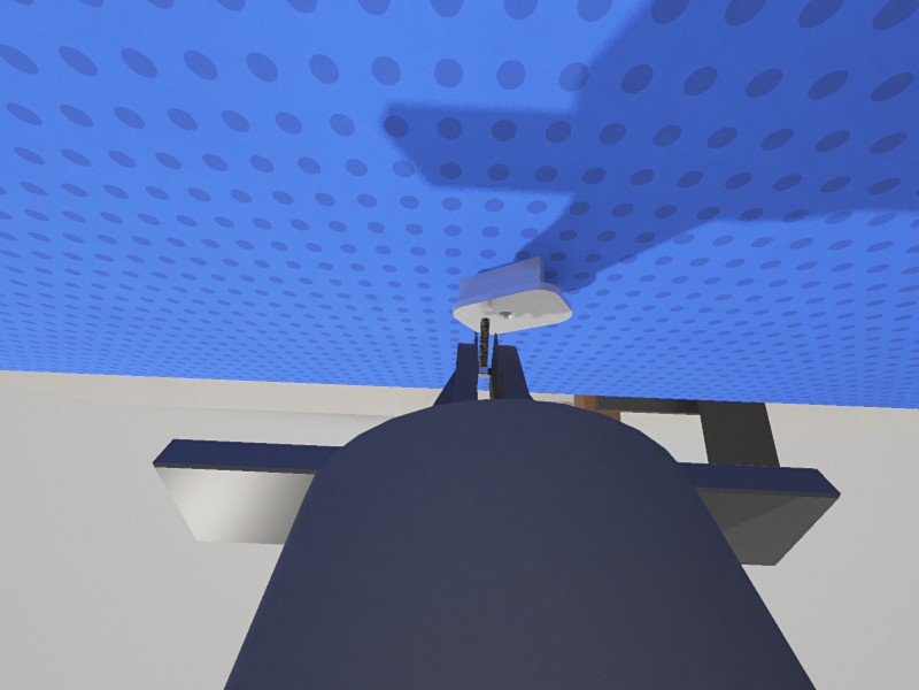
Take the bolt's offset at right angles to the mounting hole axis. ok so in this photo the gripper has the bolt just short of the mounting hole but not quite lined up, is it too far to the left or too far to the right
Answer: too far to the left
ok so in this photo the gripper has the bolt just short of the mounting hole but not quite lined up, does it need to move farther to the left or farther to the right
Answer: farther to the right
